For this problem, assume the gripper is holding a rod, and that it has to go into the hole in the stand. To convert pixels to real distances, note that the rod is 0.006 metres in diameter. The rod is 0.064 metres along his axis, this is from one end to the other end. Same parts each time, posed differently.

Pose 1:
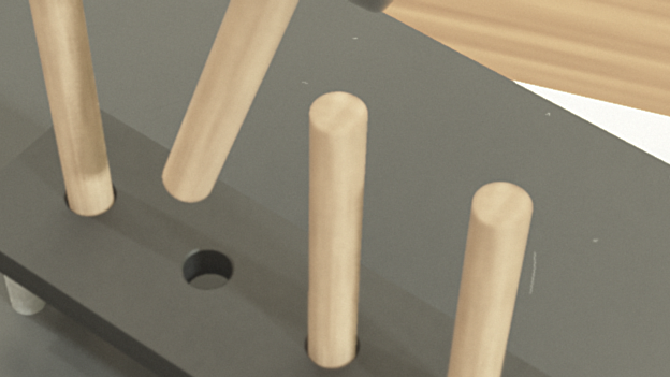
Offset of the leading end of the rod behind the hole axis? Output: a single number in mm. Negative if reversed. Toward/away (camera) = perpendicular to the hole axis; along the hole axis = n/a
-3.3

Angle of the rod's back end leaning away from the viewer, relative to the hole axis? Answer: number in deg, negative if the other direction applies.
-12

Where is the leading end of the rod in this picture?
(187, 179)

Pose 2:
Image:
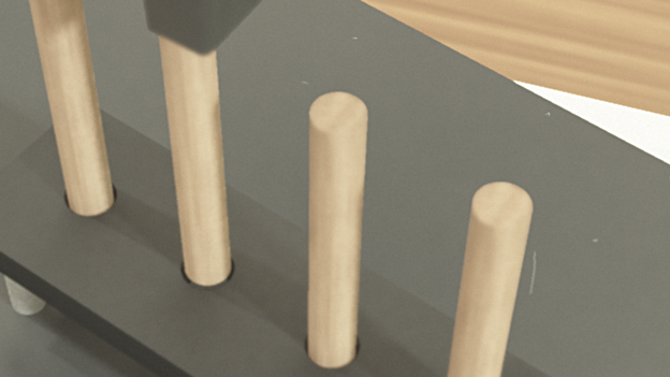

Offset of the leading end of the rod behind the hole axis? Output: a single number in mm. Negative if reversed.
+0.1

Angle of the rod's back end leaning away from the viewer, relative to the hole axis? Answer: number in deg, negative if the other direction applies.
0

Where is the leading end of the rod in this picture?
(208, 266)

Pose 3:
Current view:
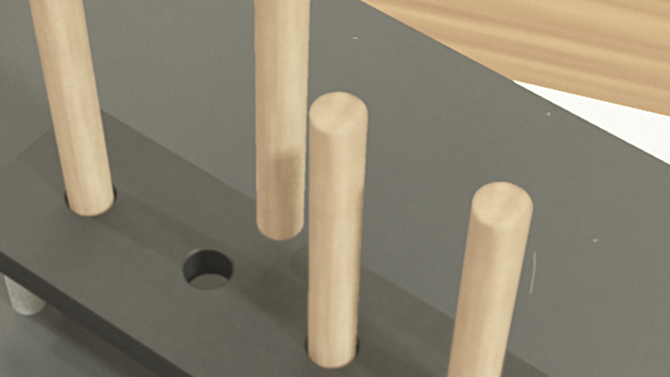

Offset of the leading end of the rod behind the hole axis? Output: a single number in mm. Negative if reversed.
+3.0

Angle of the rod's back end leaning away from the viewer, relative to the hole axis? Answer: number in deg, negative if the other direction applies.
-1

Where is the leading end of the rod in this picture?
(280, 221)

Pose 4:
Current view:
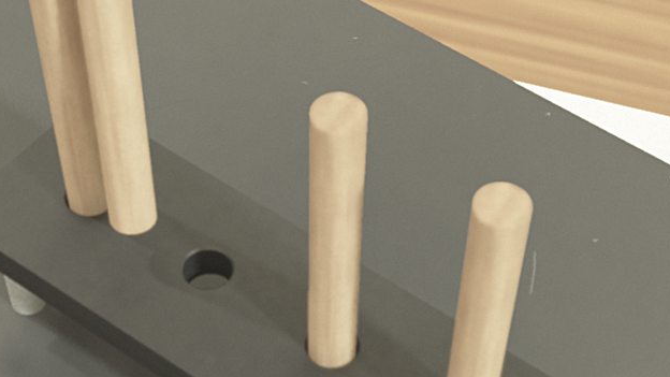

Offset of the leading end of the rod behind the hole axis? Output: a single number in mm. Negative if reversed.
+4.8

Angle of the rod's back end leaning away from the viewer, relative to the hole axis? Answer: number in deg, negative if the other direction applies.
+6

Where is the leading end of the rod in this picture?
(133, 217)
